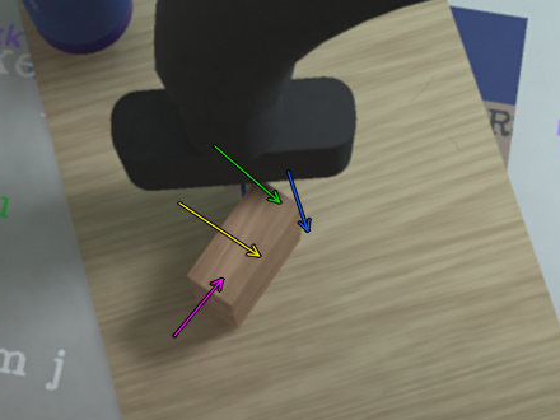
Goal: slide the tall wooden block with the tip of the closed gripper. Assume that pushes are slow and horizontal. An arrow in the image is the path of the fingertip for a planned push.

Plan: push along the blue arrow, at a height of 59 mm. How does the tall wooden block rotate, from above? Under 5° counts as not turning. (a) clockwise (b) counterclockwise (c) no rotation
a
